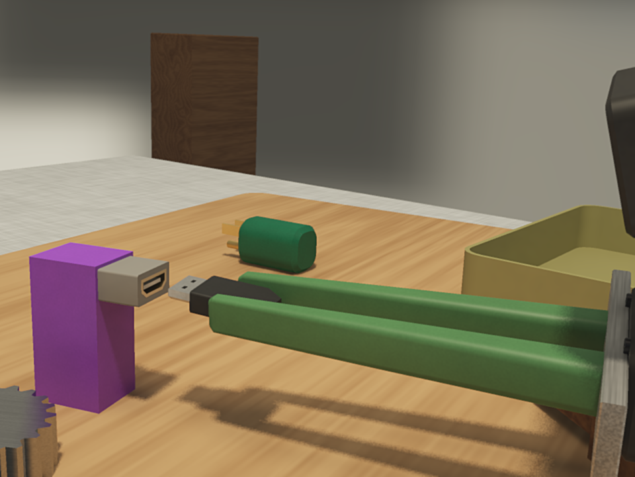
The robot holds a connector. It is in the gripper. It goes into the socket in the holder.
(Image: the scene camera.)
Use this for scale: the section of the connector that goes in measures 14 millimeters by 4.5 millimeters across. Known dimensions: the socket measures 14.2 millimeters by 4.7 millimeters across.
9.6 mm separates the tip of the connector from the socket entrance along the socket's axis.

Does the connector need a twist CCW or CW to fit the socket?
It needs a 4.6° twist CW.
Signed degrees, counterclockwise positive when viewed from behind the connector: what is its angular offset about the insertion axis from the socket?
+4.6
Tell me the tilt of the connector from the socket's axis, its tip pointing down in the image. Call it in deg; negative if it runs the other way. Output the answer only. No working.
-4.2
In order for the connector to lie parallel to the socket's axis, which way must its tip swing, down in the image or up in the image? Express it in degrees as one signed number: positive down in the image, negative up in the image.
4.2
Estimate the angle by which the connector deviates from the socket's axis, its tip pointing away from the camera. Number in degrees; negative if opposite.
-1.7
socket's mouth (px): x=154, y=283
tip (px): x=178, y=287
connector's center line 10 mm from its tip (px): x=203, y=293
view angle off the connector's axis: 63.4 deg
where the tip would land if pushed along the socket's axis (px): x=154, y=283
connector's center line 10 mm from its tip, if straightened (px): x=203, y=291
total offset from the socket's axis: 0 mm
